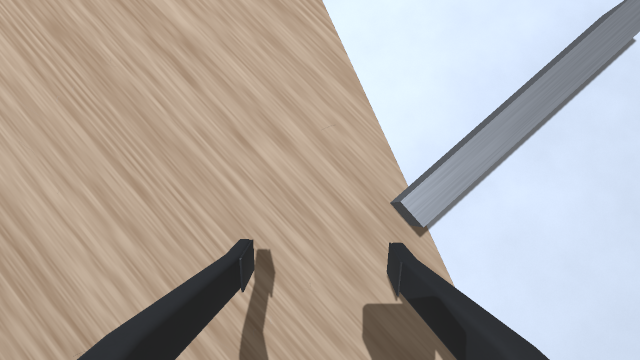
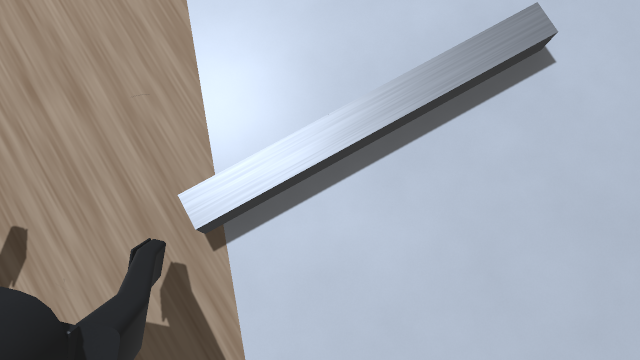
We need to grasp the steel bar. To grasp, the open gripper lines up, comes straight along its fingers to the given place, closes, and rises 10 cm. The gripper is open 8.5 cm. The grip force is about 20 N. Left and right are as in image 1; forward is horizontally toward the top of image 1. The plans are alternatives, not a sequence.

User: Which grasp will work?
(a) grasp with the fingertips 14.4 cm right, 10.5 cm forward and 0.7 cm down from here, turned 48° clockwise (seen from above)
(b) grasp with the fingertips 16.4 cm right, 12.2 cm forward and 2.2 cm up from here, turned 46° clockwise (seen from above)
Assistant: (a)

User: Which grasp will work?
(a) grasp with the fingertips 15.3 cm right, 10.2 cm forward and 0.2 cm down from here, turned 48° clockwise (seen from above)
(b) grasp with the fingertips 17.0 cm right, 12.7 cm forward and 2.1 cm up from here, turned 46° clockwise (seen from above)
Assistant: (a)

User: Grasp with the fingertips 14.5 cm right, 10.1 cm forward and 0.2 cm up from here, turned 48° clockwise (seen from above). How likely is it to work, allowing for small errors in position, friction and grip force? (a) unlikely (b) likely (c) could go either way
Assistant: c

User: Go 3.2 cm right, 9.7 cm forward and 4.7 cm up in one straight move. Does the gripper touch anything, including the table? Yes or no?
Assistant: No

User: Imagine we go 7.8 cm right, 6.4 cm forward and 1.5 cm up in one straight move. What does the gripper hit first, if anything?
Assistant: Nothing

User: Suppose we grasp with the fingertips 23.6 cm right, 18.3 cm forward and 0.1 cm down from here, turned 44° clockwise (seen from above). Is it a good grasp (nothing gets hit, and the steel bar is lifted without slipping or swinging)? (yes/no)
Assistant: no

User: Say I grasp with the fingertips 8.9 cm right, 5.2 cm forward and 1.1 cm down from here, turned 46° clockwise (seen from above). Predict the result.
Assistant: It swings in the fingers, since they grip too far from its center of mass.

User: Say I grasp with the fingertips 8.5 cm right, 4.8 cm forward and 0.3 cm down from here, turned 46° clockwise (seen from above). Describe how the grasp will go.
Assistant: It swings in the fingers, since they grip too far from its center of mass.

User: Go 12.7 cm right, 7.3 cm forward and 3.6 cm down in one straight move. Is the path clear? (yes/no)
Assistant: no

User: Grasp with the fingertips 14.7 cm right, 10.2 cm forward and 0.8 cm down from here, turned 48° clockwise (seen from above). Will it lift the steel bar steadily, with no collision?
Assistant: Yes
